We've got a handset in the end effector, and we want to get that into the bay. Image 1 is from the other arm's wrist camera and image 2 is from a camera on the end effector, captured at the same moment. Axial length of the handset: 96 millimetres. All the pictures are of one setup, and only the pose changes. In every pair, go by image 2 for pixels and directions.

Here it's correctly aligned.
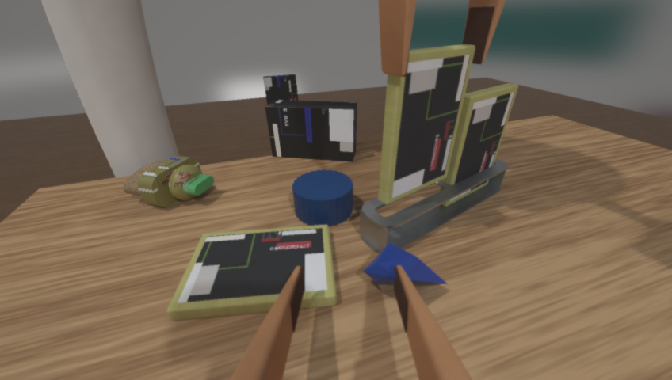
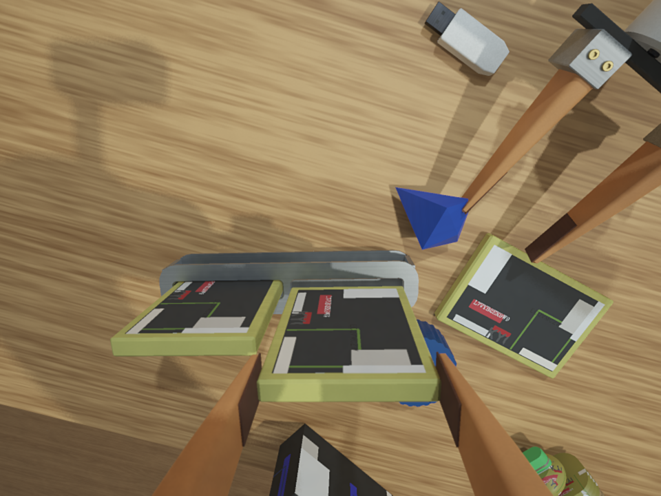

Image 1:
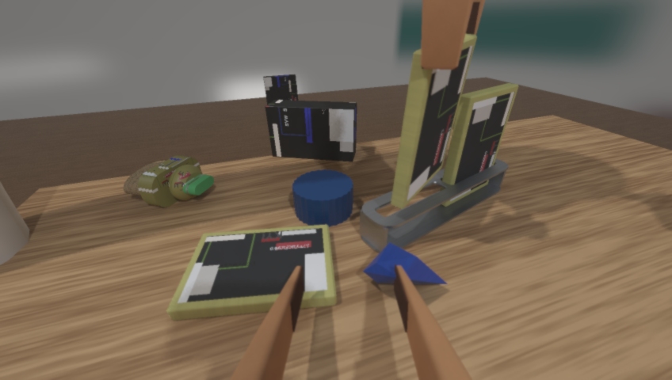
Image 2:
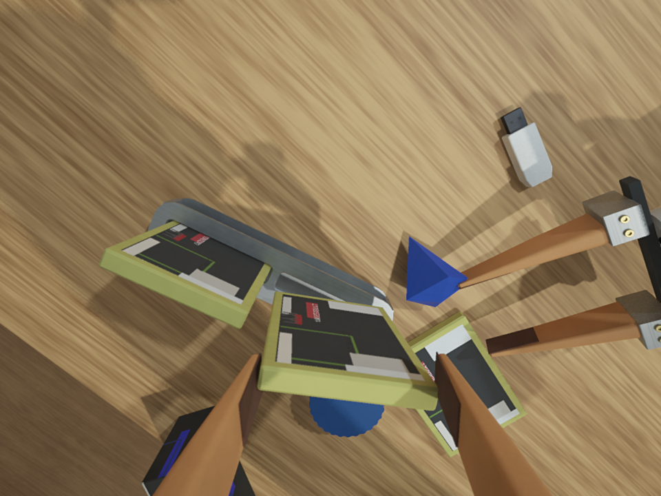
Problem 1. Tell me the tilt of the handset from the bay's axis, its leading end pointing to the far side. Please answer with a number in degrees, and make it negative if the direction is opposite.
3
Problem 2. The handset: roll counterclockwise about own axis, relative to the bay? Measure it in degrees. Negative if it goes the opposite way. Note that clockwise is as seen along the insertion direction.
16
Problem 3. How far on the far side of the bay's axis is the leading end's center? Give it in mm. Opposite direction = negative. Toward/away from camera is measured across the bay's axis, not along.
-3
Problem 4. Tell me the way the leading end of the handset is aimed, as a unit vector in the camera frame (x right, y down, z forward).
[-0.09, -0.17, 0.98]

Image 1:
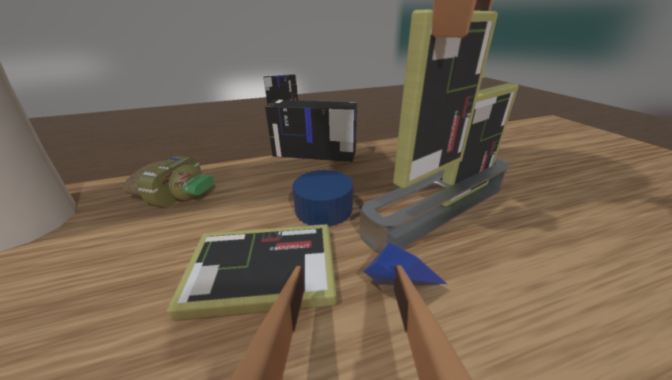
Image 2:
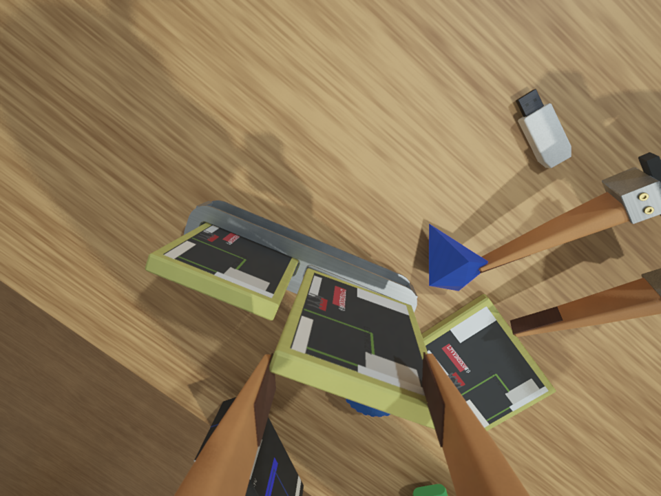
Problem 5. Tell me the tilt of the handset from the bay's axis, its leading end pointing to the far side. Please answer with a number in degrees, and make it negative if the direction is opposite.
0
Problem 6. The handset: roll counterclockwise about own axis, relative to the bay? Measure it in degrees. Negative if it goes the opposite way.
3
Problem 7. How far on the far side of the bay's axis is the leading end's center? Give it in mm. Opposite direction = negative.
-10
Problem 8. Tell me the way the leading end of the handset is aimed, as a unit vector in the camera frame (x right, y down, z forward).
[0.06, -0.26, 0.96]

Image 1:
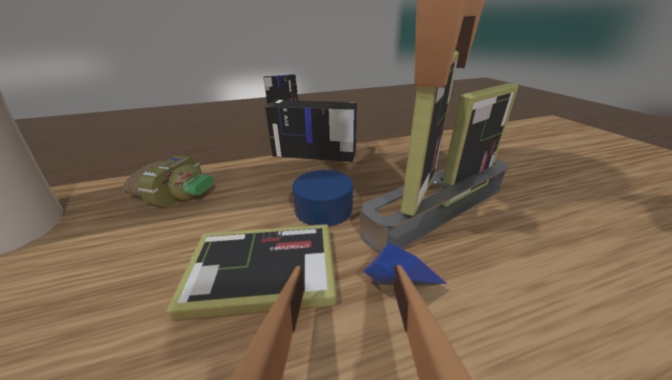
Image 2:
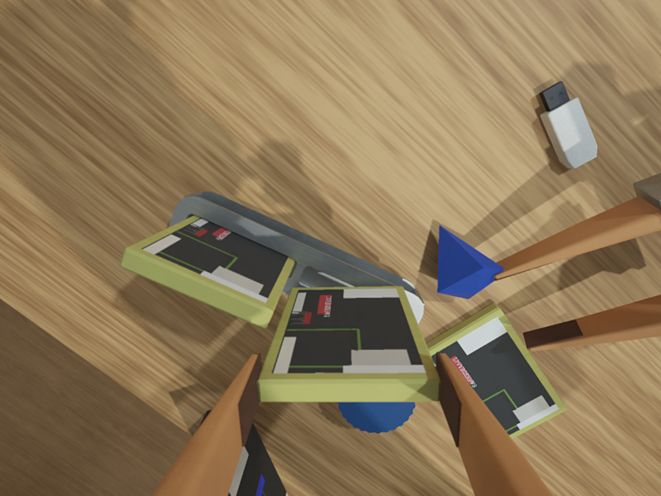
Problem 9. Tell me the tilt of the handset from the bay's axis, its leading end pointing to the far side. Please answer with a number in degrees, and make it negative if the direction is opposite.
0
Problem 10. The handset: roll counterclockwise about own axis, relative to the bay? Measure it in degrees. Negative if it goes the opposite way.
26
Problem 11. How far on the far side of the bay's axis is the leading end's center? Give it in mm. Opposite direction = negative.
-4
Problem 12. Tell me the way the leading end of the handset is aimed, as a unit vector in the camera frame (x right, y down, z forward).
[0.04, -0.26, 0.97]
